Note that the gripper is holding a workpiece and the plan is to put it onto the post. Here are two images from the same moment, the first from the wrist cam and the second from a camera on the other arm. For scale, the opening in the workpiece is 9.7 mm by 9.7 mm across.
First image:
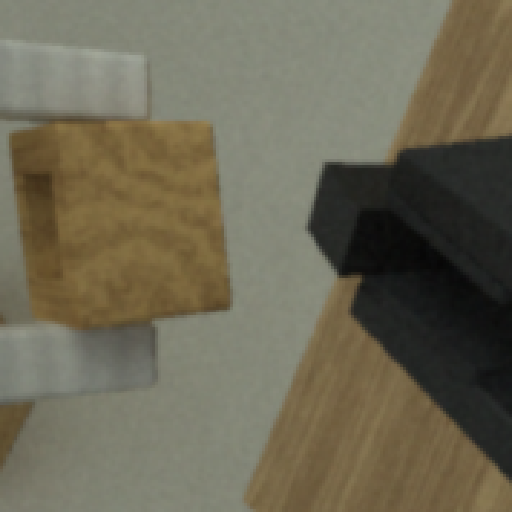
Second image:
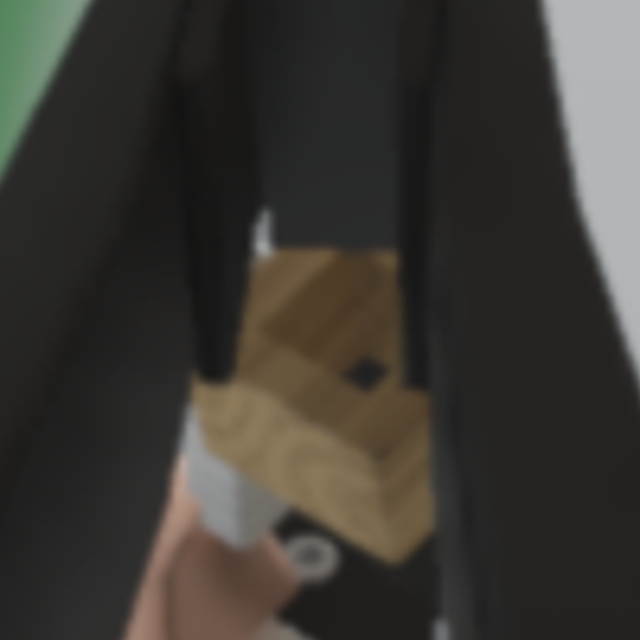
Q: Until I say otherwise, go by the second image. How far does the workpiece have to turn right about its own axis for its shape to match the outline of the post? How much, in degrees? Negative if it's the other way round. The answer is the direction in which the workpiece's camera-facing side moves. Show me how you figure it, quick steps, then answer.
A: Across its leading end, its midline runs from (271, 399) to (438, 238)
Matched to the post, that would run from (350, 419) to (364, 222)
So it's rolled about 36° left
Answer: 36

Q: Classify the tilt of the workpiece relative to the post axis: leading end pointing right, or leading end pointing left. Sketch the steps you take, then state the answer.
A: Leading end at (357, 316)
10 mm back along its center line: (372, 409)
If it were straight, that would be at (363, 409)
The difference has a component of 8.4 px right
At about 14.49 px/mm, that's 8.4 / 14.49 = 0.6 mm
Its tail end leans asin(0.6 / 10) = 3° that way, so its leading end points left
Answer: left

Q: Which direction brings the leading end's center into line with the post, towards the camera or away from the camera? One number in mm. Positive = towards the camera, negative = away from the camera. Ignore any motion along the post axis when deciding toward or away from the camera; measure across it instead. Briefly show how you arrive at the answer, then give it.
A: The second image: leading end at (357, 316), post at (344, 199)
The first image: leading end at (190, 216), post at (331, 220)
Let g be the gap along the axis, d the offset away from the second image's camera, and s the offset to the right in the second image
s ≈ 0.3 mm
In the second image it looks 7.9 mm out along the axis: 0.7 g - 0.72 d = 7.9
In the first image it looks 12.3 mm out along the axis: 0.91 g + 0.31 d + 0.28 s = 12.3
Solving: g = 12.9 mm, d = 1.6 mm
Answer: 1.6
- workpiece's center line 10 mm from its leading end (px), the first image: (67, 225)
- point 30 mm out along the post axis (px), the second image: (364, 487)
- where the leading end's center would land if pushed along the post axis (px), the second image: (349, 181)
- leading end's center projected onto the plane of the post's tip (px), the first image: (325, 212)

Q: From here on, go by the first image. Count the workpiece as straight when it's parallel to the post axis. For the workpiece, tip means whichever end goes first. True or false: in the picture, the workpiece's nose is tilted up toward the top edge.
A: True

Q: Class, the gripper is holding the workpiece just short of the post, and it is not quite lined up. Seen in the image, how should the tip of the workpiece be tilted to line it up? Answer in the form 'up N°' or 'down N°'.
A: down 3°
